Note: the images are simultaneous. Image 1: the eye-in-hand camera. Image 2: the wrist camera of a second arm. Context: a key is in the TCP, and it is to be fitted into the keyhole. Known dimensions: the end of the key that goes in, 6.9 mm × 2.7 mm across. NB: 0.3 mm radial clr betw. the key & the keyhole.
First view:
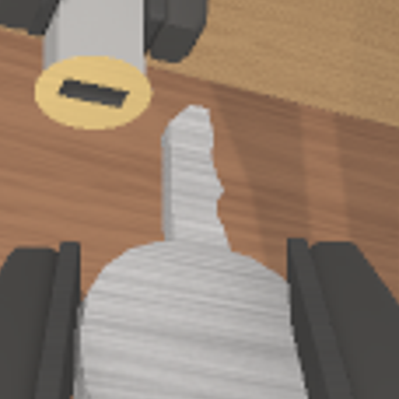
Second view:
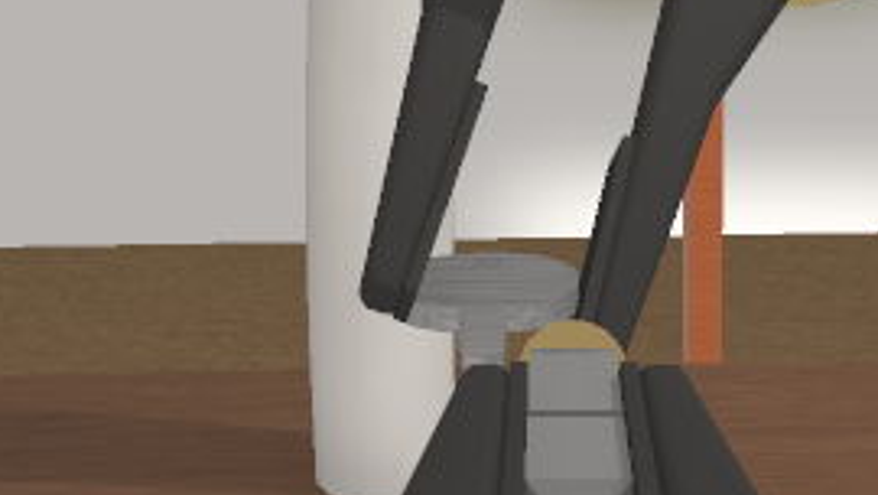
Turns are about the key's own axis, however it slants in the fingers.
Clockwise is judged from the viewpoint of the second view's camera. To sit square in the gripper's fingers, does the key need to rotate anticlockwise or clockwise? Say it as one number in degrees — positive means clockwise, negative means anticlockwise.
+20
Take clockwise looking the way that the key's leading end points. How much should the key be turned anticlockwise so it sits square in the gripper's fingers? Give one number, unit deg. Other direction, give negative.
+20
